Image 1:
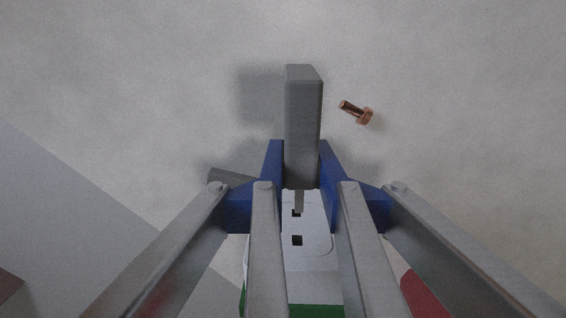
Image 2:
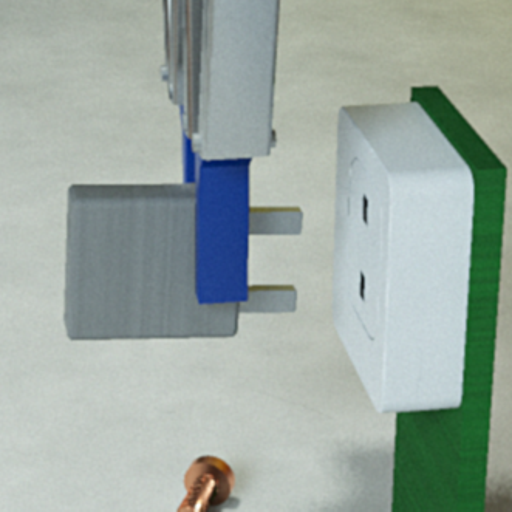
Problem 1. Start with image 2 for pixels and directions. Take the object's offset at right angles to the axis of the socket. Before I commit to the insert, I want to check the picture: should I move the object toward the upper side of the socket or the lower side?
Move it toward the upper side in the picture.

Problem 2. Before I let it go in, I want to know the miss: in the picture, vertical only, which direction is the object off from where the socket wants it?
Down

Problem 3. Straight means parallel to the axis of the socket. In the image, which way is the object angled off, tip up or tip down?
Tip down

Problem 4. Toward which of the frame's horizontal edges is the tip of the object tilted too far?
Toward the bottom edge

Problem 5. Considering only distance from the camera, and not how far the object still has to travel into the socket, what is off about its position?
It is too far from the camera

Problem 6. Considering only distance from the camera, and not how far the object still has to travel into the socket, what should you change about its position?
Move it closer to the camera

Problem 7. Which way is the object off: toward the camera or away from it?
Away from the camera, 1 mm.
